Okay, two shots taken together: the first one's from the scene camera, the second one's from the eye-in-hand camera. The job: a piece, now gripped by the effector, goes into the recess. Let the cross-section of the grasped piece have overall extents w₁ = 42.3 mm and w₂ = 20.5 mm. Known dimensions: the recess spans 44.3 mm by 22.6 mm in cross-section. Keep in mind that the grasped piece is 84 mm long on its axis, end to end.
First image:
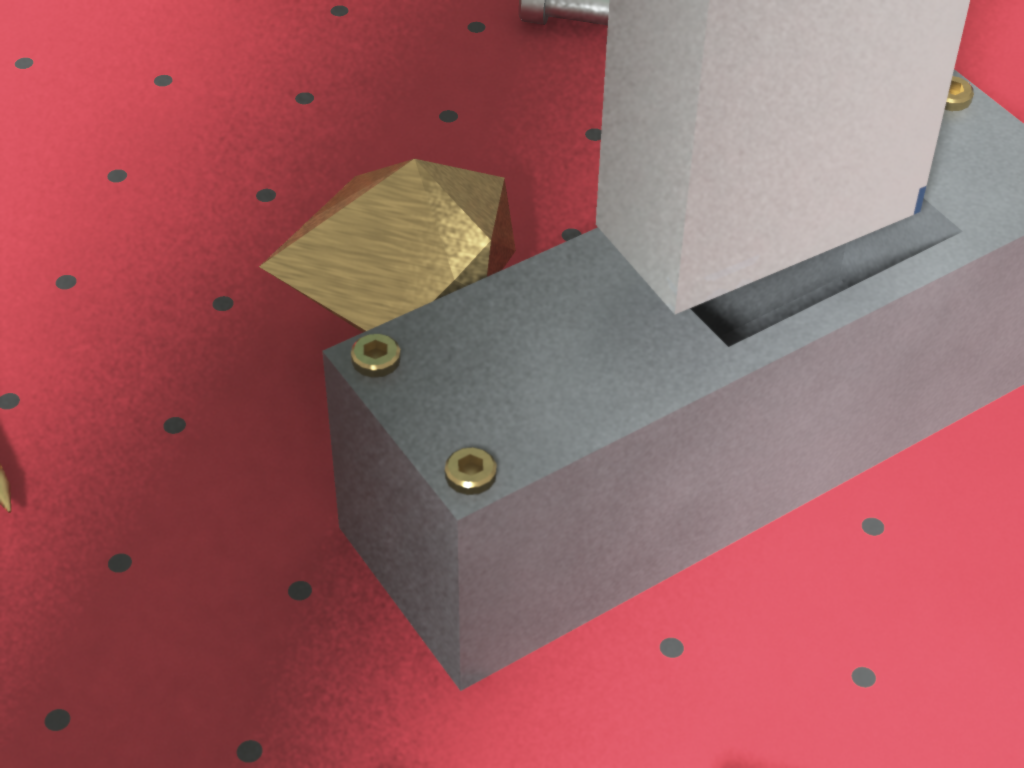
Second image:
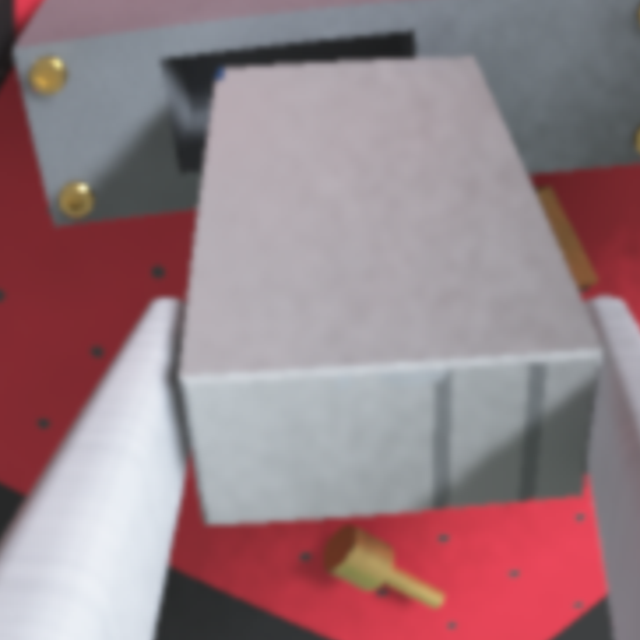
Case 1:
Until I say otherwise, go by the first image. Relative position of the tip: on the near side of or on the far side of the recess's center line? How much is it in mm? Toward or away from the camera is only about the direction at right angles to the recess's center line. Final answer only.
near side, 6 mm
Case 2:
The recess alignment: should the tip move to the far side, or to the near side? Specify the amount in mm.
far side, 6 mm
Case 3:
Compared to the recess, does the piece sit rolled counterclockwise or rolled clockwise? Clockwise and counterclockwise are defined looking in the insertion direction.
clockwise
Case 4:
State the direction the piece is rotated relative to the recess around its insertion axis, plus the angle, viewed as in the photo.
clockwise, 3°
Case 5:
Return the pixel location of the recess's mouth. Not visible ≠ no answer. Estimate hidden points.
x=800, y=242
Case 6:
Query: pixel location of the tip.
x=758, y=221
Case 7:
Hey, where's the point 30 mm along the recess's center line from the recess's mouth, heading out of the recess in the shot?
x=827, y=83
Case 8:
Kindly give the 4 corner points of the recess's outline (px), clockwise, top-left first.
x=635, y=253, x=864, y=148, x=962, y=231, x=728, y=347
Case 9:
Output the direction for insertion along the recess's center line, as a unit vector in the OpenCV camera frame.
[-0.01, 0.67, 0.74]
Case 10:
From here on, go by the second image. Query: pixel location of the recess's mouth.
x=293, y=102
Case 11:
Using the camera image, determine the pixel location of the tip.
x=347, y=117
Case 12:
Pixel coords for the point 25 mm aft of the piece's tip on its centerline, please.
x=357, y=184
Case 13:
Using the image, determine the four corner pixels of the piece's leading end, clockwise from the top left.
x=221, y=71, x=469, y=58, x=467, y=162, x=230, y=175
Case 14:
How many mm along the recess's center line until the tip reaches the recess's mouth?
9 mm
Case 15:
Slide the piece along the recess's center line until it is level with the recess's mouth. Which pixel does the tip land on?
x=345, y=97
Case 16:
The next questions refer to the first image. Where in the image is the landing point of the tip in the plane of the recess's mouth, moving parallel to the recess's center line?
x=751, y=265
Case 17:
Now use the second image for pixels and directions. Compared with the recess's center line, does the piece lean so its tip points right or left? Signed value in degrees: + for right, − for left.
0
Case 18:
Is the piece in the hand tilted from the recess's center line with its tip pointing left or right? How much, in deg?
0 degrees
